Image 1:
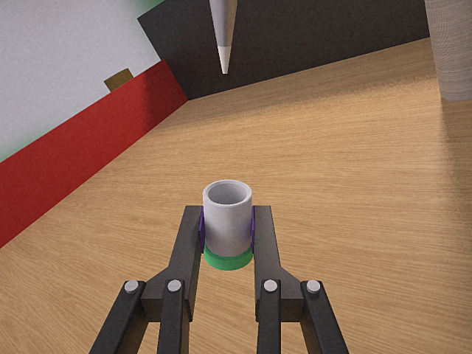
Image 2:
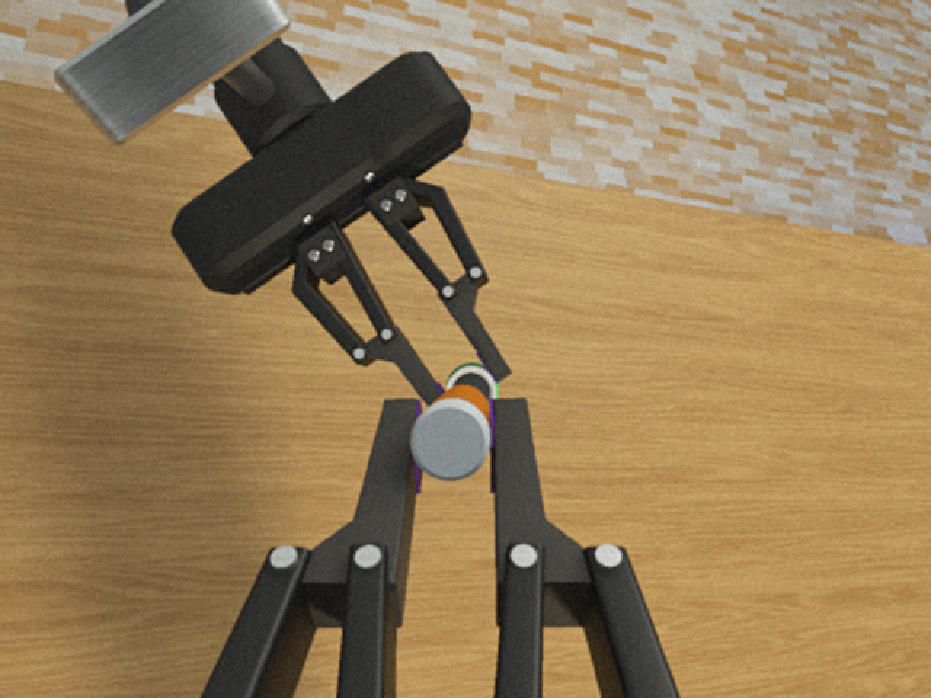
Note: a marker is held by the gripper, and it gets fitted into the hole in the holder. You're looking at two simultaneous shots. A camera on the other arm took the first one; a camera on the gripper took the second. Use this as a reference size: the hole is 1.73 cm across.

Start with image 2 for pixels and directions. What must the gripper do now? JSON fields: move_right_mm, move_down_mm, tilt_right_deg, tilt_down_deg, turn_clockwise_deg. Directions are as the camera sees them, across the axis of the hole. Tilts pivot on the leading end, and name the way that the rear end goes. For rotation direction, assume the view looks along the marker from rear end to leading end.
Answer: {"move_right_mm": 0.0, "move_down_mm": 0.0, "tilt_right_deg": 0, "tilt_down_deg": 0, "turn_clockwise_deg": 0}
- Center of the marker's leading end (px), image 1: [225, 73]
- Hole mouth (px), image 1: [227, 191]
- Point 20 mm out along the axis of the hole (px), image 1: [226, 150]
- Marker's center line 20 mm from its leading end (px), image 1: [223, 11]
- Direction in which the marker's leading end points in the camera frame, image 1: [-0.01, 0.85, 0.52]
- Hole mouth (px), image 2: [470, 392]
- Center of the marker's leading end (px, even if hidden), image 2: [466, 401]
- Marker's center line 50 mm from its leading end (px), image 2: [460, 416]
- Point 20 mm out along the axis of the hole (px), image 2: [469, 395]
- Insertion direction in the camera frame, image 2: [0.01, -0.01, 1.00]
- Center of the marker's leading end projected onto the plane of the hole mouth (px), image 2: [470, 392]
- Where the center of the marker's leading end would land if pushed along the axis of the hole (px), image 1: [227, 191]
